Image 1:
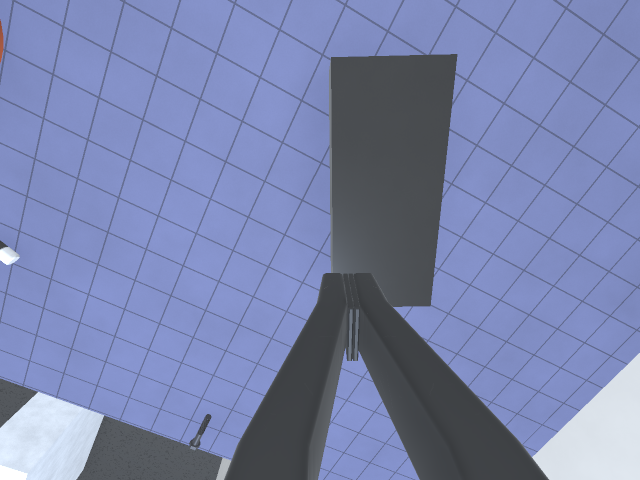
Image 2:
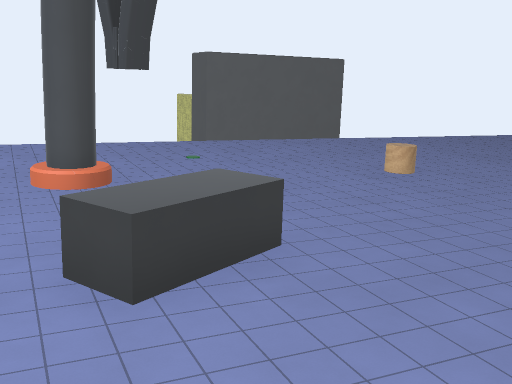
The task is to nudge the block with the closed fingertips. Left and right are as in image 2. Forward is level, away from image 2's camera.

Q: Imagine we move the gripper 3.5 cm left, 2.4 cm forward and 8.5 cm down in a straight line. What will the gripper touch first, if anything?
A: Nothing
